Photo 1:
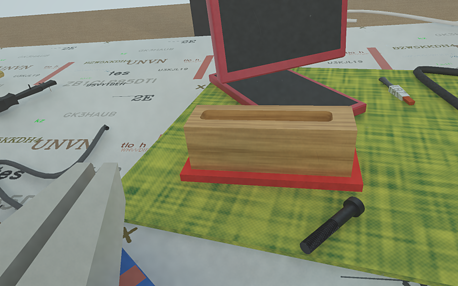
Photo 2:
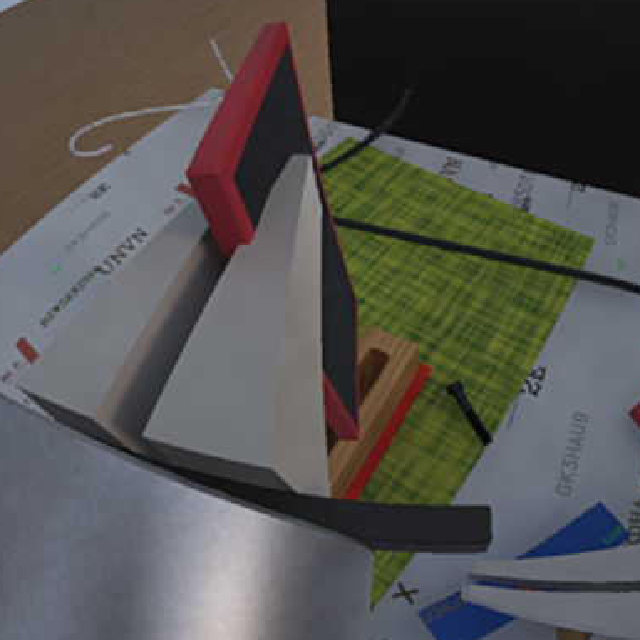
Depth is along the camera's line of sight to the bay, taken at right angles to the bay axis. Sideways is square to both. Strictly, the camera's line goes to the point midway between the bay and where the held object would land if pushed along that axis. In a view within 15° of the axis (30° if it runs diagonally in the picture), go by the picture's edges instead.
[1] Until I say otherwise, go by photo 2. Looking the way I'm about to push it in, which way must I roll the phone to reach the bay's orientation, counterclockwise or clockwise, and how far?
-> Clockwise, 31°.
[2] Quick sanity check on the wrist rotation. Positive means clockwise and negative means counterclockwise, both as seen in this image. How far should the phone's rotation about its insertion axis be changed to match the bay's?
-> 31°
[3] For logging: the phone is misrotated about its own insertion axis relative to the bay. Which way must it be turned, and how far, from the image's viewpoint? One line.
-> clockwise 31 degrees
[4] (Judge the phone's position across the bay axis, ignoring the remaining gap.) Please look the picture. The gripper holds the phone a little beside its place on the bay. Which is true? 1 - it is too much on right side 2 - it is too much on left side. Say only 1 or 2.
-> 1
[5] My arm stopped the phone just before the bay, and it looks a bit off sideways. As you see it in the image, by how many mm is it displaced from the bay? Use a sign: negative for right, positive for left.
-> -8 mm
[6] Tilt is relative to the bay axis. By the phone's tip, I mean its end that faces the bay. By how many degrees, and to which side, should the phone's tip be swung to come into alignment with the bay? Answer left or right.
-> 5 degrees, left
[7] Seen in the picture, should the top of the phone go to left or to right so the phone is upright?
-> right
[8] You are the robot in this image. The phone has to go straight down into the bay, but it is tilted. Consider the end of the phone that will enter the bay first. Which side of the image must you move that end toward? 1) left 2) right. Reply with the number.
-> 1
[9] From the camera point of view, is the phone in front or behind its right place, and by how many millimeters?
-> Behind, 7 mm
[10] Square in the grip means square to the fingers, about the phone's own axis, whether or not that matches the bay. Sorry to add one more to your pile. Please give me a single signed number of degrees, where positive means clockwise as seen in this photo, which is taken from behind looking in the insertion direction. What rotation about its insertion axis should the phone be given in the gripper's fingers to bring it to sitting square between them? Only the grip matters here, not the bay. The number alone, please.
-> 8
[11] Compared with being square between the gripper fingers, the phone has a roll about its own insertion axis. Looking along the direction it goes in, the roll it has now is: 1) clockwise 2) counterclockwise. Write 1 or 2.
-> 2
